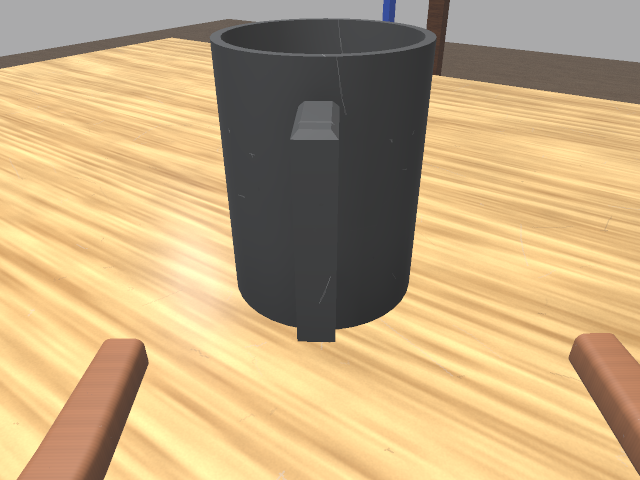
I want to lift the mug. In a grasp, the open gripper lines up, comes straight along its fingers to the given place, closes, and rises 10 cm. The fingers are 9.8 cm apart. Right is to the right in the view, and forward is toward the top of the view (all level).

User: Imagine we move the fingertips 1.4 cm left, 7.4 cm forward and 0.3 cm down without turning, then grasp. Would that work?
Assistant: Yes
